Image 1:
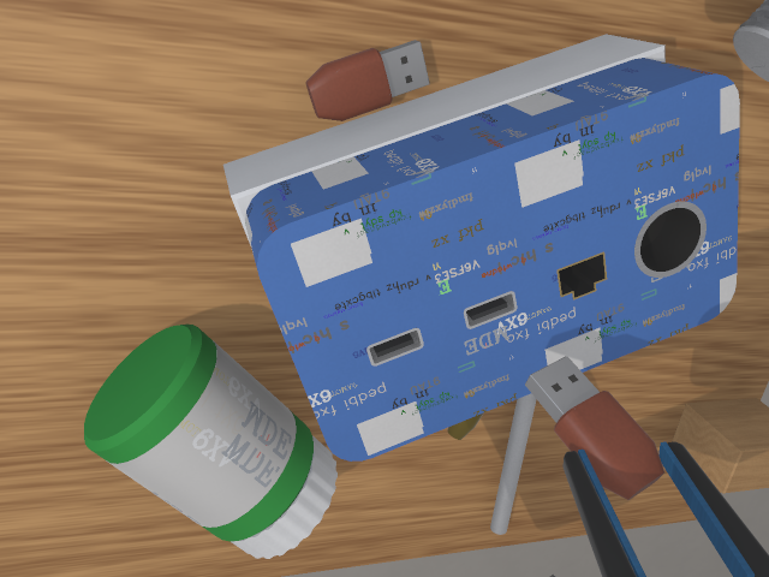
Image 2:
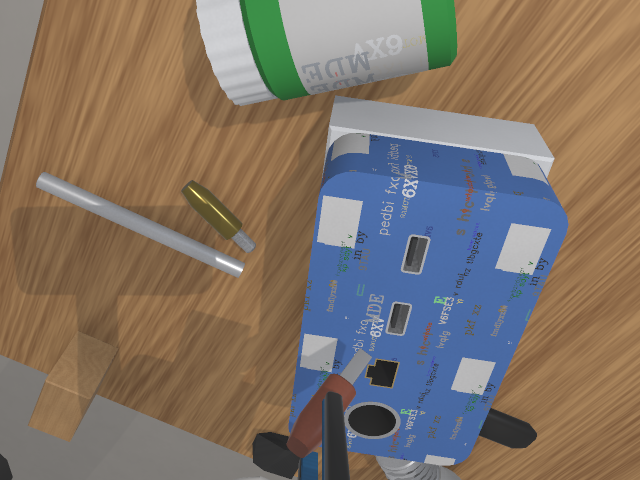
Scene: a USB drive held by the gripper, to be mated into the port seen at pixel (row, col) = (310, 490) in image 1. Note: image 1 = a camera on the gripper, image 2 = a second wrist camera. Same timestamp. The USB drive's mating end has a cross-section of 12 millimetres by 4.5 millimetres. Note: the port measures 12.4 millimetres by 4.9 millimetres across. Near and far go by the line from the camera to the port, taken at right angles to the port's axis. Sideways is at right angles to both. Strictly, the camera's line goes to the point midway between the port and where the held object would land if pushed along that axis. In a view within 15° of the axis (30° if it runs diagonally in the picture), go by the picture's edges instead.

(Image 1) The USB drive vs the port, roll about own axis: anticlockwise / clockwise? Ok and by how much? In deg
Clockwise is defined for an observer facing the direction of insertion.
clockwise, 13°

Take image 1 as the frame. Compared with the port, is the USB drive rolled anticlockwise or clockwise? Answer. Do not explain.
clockwise

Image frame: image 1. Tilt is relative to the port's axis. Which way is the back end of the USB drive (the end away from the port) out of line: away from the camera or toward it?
Away from the camera

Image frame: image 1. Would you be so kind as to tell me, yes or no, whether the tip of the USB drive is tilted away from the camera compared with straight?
No

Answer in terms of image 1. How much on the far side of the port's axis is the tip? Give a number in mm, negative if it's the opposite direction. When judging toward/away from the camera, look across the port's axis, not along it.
12.2

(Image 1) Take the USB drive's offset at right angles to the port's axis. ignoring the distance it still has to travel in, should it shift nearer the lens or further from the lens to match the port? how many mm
nearer the lens, 12.2 mm
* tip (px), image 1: (545, 369)
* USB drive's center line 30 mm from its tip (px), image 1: (636, 474)
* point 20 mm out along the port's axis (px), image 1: (527, 351)
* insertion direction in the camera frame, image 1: [-0.27, -0.43, 0.86]
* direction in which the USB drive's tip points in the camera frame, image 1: [-0.53, -0.69, 0.50]
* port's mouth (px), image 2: (398, 319)
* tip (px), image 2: (360, 360)
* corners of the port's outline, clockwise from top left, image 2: (394, 303), (410, 305), (402, 334), (387, 332)
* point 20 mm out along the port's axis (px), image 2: (400, 365)
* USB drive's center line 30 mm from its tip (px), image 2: (303, 438)
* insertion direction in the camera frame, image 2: [0.09, -0.55, 0.83]
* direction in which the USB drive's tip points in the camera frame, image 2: [0.55, -0.57, 0.61]
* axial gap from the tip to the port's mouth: 15.4 mm
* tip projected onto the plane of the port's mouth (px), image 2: (362, 326)
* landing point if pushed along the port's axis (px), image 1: (516, 337)

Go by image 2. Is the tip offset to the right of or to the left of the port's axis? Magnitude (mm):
left, 11.7 mm
